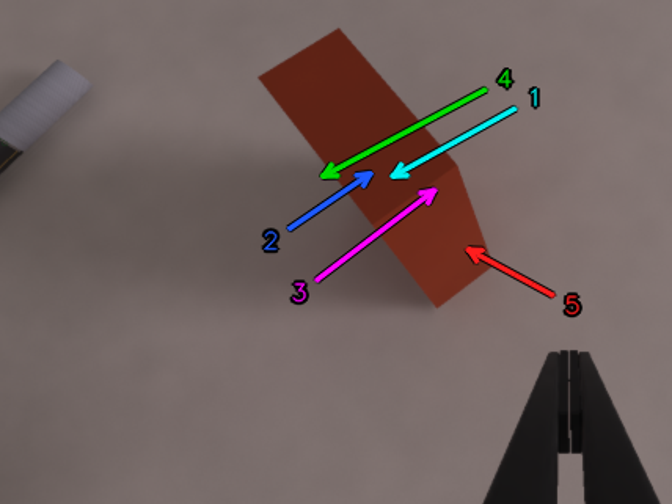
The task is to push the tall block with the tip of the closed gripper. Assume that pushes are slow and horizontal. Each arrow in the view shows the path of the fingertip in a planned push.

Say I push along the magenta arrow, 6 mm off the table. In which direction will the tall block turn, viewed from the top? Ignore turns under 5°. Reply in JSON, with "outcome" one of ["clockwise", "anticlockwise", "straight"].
{"outcome": "clockwise"}
